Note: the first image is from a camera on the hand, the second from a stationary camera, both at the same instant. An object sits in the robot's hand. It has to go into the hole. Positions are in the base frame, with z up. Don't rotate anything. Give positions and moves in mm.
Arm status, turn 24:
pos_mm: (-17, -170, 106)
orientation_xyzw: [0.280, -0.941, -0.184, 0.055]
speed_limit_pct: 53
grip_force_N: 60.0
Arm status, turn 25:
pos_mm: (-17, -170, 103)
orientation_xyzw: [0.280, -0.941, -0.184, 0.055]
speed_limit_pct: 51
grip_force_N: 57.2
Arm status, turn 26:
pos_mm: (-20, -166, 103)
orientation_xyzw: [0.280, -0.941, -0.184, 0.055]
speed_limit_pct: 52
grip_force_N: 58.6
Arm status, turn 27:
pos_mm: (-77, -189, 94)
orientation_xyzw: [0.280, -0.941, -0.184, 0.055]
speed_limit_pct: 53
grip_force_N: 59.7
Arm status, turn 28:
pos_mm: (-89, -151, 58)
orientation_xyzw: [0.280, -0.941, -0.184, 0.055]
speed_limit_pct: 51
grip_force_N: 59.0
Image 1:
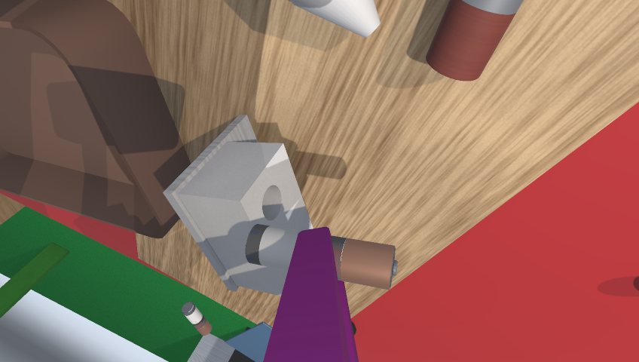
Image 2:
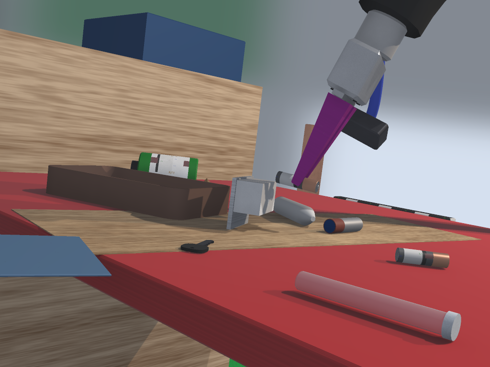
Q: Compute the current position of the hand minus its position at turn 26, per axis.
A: (-69, 15, -45)
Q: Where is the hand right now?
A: (-89, -151, 58)
